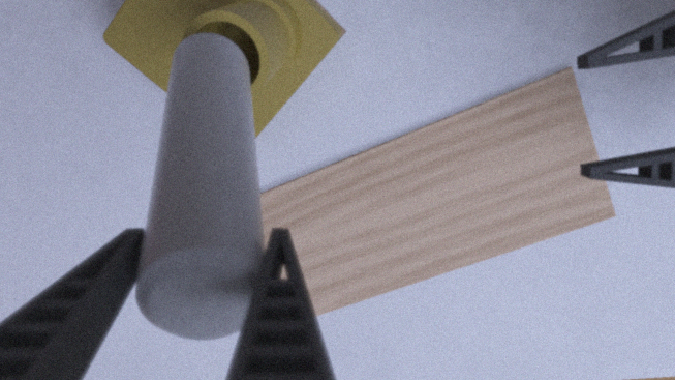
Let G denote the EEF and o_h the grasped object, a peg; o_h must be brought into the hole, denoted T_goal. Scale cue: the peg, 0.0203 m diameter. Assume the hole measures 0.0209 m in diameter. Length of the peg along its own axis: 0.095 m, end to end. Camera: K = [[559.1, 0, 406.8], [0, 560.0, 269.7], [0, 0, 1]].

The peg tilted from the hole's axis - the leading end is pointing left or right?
Left
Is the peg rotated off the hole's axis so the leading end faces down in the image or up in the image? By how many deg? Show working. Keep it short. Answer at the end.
Leading end at (211, 67)
50 mm back along its center line: (208, 159)
If it were straight, that would be at (142, 112)
The difference has a component of 51.7 px down in the image
At about 4.81 px/mm, that's 51.7 / 4.81 = 10.7 mm
Its back end leans asin(10.7 / 50) = 12° that way, so its leading end points up in the image
=> Up, 12°
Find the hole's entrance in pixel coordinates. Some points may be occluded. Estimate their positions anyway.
(225, 58)
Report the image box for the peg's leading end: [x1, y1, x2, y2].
[180, 37, 241, 95]
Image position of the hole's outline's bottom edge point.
(230, 93)
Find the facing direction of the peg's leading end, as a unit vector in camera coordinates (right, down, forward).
[-0.24, -0.66, 0.71]
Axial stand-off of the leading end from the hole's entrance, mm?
15.2 mm
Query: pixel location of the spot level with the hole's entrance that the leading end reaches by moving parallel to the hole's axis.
(225, 58)
